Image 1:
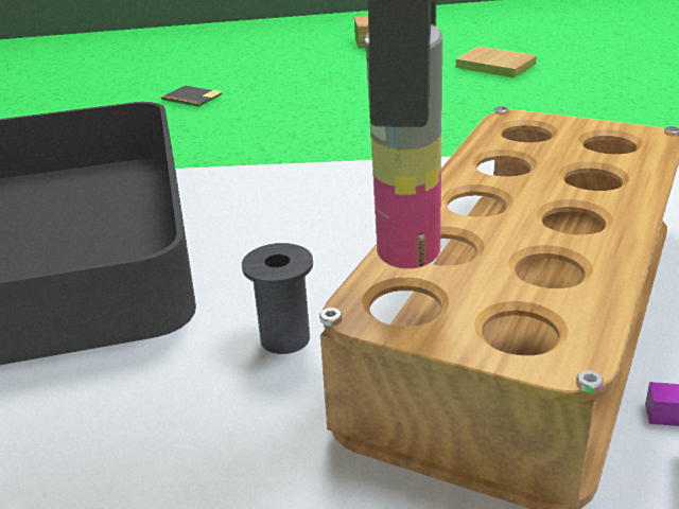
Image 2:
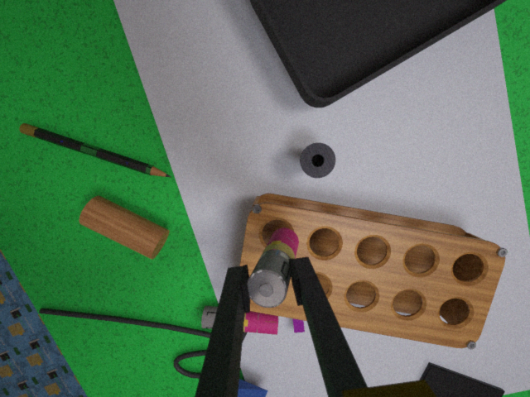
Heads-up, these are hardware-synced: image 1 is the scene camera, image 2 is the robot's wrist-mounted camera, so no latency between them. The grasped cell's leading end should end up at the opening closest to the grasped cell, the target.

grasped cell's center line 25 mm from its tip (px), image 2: [279, 255]
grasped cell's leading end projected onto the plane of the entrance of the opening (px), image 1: [408, 290]
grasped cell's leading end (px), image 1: [408, 249]
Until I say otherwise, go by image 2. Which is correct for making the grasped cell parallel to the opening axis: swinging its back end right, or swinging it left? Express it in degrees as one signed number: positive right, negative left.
8
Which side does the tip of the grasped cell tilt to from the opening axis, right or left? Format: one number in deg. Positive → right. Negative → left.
8
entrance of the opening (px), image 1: [405, 300]
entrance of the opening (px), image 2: [276, 235]
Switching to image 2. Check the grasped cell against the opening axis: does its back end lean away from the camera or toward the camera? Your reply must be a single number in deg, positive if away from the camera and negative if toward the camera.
1
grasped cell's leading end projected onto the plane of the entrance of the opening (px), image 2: [284, 234]
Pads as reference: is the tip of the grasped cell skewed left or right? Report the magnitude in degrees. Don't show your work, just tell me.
right, 12 degrees
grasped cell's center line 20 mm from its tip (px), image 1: [407, 192]
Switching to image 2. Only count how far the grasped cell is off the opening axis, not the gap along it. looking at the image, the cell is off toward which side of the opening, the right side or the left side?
the right side
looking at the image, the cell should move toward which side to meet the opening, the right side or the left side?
the left side
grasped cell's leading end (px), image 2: [284, 241]
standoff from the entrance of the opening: 14.2 mm
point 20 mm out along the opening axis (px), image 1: [405, 241]
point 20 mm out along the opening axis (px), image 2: [276, 244]
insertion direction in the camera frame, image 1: [0.05, 0.85, 0.52]
